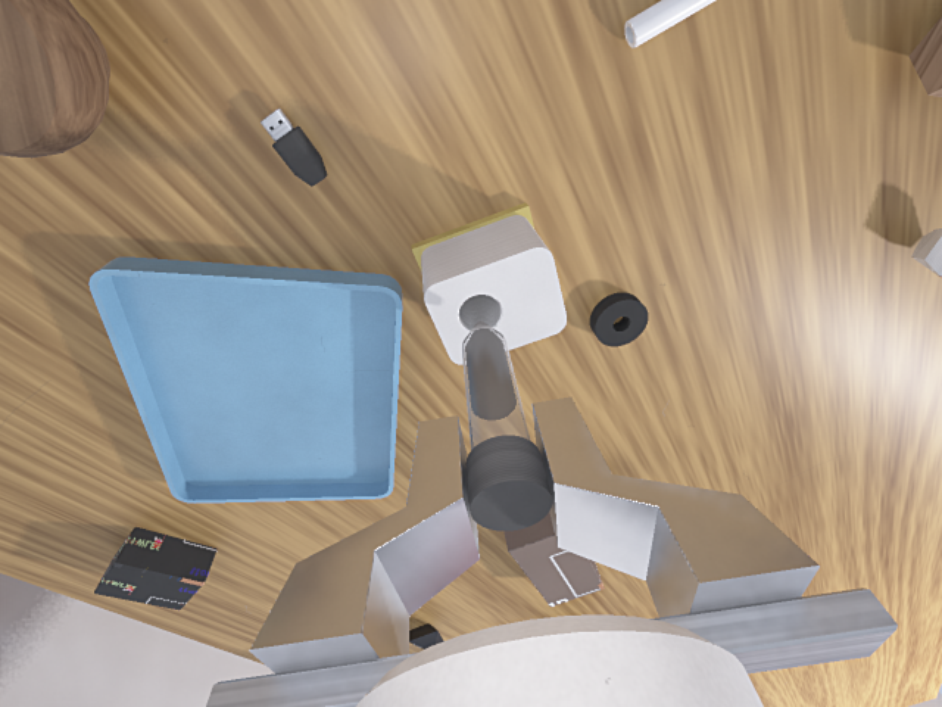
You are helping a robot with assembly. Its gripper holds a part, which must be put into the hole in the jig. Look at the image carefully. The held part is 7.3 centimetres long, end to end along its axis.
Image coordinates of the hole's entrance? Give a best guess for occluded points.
[480, 314]

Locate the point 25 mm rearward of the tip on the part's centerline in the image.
[488, 369]

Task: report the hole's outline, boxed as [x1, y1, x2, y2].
[458, 295, 501, 332]

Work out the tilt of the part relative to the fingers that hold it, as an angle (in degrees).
0

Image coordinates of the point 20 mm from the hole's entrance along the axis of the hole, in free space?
[489, 345]

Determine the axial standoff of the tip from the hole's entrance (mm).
7.0

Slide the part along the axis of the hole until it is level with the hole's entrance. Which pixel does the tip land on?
[477, 315]

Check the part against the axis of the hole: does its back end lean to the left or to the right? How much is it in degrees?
3 degrees left

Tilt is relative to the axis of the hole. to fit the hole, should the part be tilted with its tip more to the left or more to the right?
left

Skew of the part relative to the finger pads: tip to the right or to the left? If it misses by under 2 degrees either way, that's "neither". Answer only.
neither
